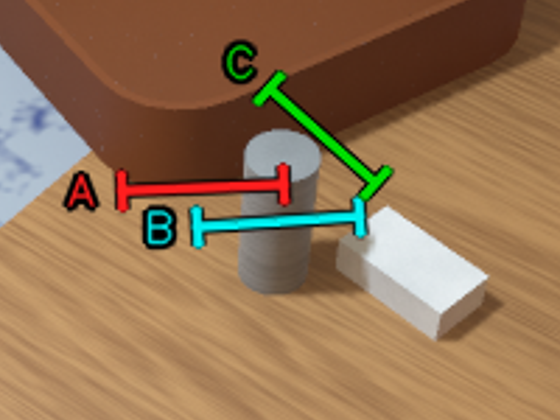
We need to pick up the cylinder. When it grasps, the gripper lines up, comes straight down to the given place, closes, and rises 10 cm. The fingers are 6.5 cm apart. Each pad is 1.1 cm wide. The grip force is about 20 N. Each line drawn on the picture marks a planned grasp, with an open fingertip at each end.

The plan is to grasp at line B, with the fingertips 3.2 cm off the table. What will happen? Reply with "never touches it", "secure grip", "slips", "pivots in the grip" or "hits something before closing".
secure grip
